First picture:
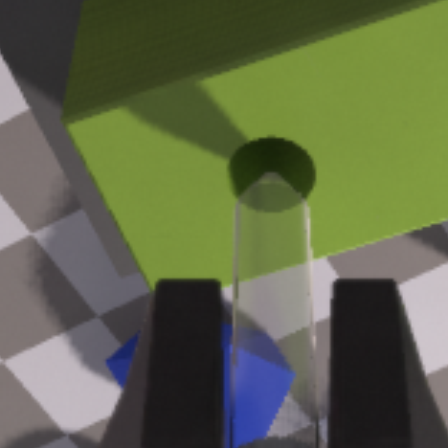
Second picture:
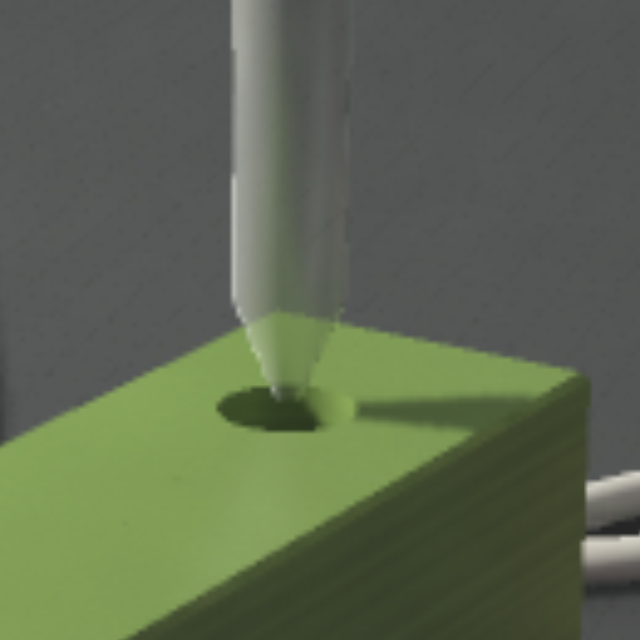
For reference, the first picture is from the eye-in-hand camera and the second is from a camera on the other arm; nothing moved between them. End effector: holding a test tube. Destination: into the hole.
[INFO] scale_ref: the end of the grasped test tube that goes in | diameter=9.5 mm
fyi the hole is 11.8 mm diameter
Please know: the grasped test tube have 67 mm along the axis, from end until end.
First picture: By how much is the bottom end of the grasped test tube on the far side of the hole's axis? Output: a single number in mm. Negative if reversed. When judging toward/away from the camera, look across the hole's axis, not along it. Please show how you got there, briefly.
The first picture: tip at [271, 179], hole at [271, 175]
The second picture: tip at [287, 395], hole at [287, 408]
Let g be the gap along the axis, d the offset away from the first picture's camera, and s the offset to the right in the first picture
s ≈ 0.0 mm
In the first picture it looks 0.5 mm out along the axis: 0.54 g + 0.84 d = 0.5
In the second picture it looks 1.1 mm out along the axis: 0.94 g + 0.26 d - 0.2 s = 1.1
Solving: g = 1.2 mm, d = -0.2 mm
Answer: -0.2
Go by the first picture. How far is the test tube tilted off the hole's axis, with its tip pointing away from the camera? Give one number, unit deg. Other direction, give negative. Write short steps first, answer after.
Tip at [271, 179]
50 mm back along its center line: [274, 424]
If it were straight, that would be at [271, 432]
The difference has a component of 8.3 px closer to the camera
At about 7.04 px/mm, that's 8.3 / 7.04 = 1.2 mm
Its back end leans asin(1.2 / 50) = 1° that way, so its tip points farther from the camera
Answer: +1
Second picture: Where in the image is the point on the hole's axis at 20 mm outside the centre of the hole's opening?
[287, 176]
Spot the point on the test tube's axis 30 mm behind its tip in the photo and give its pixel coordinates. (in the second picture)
[292, 45]
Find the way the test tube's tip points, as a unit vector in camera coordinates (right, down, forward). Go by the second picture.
[-0.04, 0.91, 0.41]
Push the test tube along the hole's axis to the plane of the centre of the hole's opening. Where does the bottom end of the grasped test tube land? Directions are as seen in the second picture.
[287, 408]
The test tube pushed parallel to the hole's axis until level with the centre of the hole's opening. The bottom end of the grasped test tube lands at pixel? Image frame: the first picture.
[271, 174]
